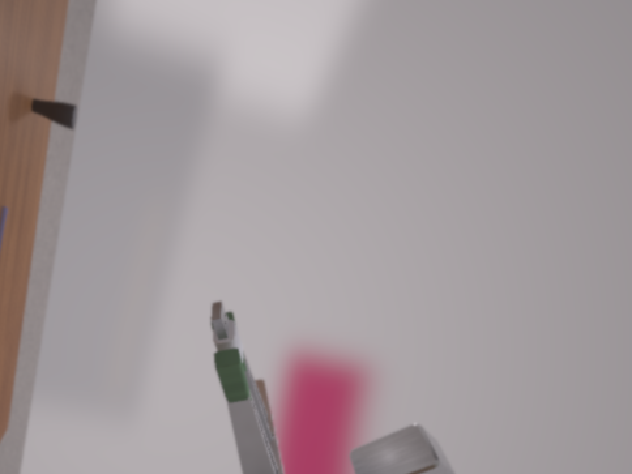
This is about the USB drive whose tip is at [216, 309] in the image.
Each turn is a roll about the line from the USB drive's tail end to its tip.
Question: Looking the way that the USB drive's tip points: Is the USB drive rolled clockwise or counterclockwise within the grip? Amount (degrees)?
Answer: counterclockwise, 5°
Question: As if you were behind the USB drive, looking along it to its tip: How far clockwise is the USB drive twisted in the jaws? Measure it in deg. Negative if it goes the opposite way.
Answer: -5
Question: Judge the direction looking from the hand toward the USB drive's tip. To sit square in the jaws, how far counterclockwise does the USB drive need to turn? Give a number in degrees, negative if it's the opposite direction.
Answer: -5
